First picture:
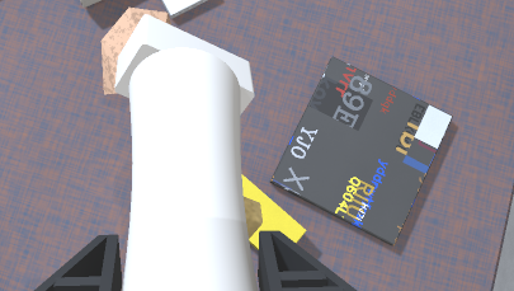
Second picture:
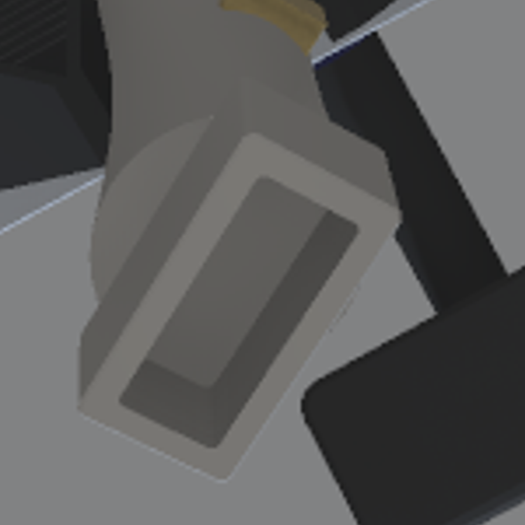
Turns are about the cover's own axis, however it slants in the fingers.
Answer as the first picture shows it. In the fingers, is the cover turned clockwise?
Yes
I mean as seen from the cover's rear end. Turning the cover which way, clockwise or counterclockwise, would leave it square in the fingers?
Counterclockwise
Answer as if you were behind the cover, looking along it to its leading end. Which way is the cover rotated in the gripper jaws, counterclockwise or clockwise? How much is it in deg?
Clockwise, 30°
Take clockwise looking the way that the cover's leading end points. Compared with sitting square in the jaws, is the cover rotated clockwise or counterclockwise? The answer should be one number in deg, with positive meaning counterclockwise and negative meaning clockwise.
-30
